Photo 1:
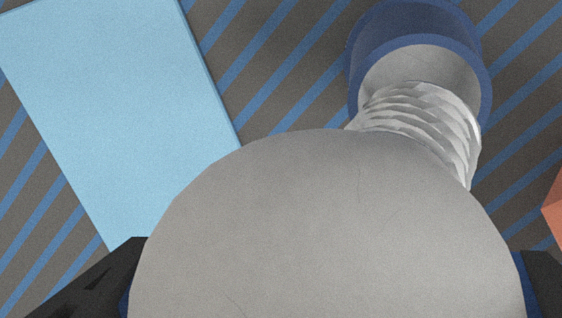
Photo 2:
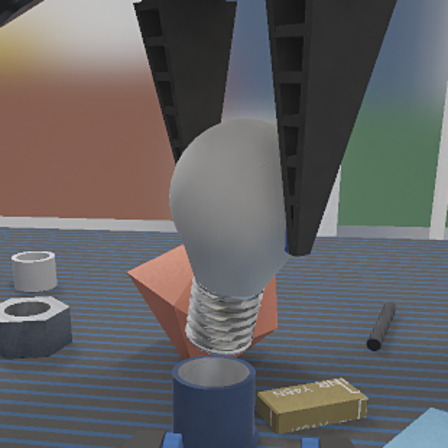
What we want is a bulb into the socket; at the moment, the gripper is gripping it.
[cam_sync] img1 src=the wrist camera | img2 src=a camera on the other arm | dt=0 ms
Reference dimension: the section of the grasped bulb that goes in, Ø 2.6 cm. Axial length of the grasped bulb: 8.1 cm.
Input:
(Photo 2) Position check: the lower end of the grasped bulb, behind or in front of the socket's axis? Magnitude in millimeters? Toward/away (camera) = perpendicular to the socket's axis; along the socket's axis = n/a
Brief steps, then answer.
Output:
Photo 2: leading end at (218, 336), socket at (213, 371)
Photo 1: leading end at (417, 136), socket at (418, 102)
Let g be the gap along the axis, d the offset away from photo 2's camera, and s the offset to the right in photo 2
s ≈ 1.7 mm
In photo 2 it looks 13.1 mm out along the axis: 0.91 g + 0.41 d = 13.1
In photo 1 it looks -1.4 mm across the axis (right is positive): 0.71 d - 0.71 s = -1.4
Solving: g = 14.5 mm, d = -0.3 mm
Answer: in front, 0.3 mm
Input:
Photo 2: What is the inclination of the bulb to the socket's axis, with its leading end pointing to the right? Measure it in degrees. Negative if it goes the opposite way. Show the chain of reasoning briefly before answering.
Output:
Leading end at (218, 336)
50 mm back along its center line: (241, 215)
If it were straight, that would be at (218, 202)
The difference has a component of 22.2 px to the right
At about 2.94 px/mm, that's 22.2 / 2.94 = 7.6 mm
Its rear end leans asin(7.6 / 50) = 9° that way, so its leading end points to the left
Answer: -9
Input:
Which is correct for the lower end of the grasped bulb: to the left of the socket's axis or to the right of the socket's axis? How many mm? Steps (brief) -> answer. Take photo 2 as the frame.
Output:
Leading end at (218, 336), socket at (213, 371)
Gap along the axis ≈ 14.5 mm
Pushed straight in, it lands at (218, 371)
Its miss has a component of 4.6 px to the right
Scale that way ≈ 2.61 px/mm
Offset = 4.6 / 2.61 = 1.8 mm
Answer: right, 1.8 mm
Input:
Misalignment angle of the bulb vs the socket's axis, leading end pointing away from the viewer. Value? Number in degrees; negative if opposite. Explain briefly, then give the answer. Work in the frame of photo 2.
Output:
If it were straight, the bulb would be seen about 68° from end-on
It's seen about 55° from end-on
Its rear end leans 68 - 55 = 13° toward the viewer, so its leading end points away from the viewer
Answer: 13
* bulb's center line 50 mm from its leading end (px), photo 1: (338, 288)
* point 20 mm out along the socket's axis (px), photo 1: (425, 142)
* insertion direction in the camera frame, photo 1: [0.14, -0.48, 0.87]
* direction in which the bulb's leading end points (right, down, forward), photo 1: [0.40, -0.45, 0.80]
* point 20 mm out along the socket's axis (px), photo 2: (213, 322)
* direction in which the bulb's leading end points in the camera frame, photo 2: [-0.13, 0.81, 0.57]
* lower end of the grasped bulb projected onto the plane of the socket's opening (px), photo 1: (412, 108)
